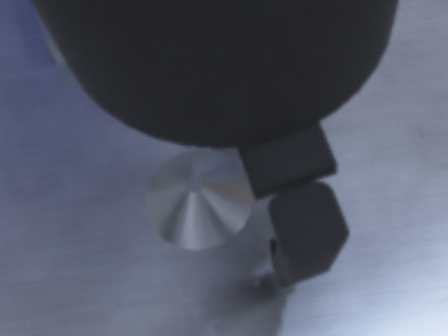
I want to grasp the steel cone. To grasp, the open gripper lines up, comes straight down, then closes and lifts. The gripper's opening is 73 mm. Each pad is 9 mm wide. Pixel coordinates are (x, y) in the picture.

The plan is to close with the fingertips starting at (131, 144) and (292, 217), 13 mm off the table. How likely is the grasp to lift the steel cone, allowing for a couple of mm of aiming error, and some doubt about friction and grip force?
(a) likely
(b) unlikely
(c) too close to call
b
